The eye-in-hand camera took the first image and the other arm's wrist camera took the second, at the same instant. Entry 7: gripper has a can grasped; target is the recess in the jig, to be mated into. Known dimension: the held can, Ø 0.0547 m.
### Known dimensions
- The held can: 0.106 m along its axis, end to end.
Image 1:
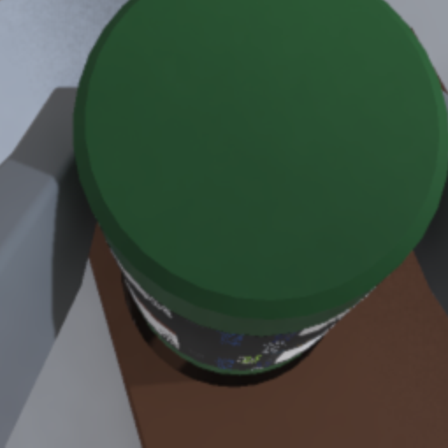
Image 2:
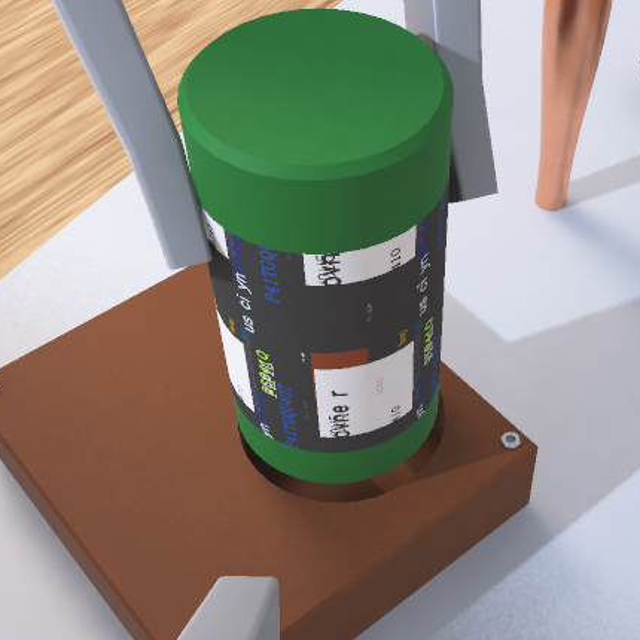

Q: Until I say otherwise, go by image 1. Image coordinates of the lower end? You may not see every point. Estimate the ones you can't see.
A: [236, 251]
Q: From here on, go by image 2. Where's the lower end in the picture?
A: [338, 403]
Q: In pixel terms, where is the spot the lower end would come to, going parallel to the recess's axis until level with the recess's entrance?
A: [339, 417]
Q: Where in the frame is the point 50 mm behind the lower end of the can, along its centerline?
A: [329, 275]
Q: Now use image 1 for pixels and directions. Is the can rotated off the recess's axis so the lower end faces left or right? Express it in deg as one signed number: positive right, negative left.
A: 0.3
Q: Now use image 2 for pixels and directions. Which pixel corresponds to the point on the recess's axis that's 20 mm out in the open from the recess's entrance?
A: [338, 369]
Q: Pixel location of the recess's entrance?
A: [342, 414]
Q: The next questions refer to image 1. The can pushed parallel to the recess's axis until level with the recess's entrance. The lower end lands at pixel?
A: [235, 256]
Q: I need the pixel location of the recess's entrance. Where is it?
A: [231, 259]
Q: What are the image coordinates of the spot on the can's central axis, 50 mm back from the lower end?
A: [245, 203]
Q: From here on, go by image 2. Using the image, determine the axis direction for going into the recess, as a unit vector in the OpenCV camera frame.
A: [-0.02, 0.64, 0.77]
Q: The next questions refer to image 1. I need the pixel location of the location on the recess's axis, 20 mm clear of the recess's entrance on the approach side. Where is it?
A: [234, 244]
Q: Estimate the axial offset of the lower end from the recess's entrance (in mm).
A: 6.8 mm
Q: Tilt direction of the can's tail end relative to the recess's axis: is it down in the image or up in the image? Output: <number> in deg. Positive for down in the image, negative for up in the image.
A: -0.3
